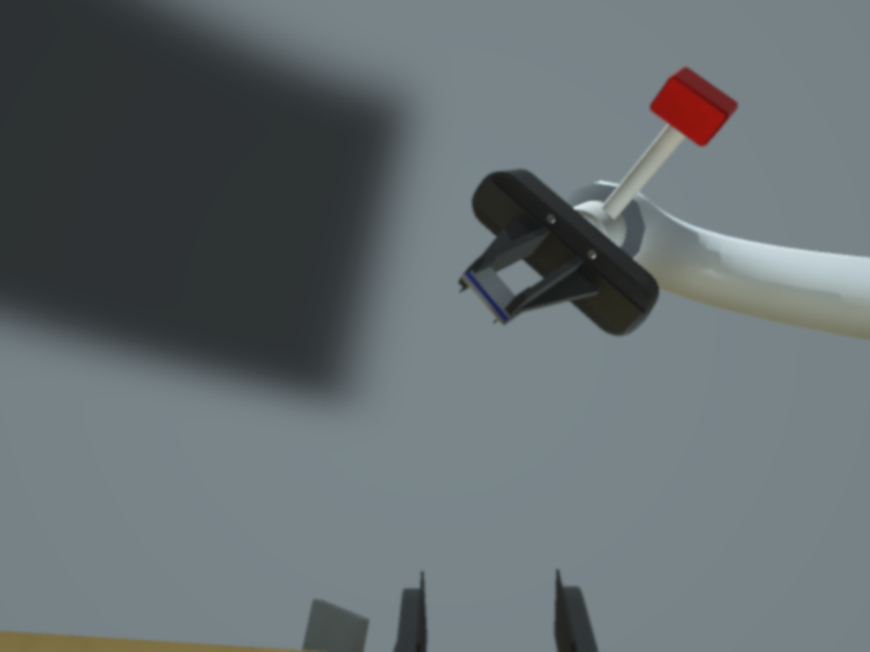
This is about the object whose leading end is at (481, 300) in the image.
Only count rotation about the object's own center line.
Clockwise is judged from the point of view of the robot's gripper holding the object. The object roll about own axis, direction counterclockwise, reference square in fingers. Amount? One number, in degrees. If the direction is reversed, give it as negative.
+8.7
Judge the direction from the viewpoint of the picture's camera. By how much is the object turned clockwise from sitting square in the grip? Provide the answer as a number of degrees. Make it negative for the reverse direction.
+8.7
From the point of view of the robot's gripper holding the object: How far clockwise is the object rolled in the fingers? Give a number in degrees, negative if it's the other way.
-8.7
